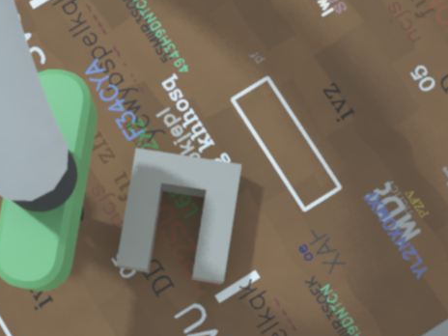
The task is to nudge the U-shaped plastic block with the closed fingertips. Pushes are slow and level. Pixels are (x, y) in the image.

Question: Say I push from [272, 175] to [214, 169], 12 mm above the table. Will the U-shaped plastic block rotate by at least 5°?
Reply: Yes
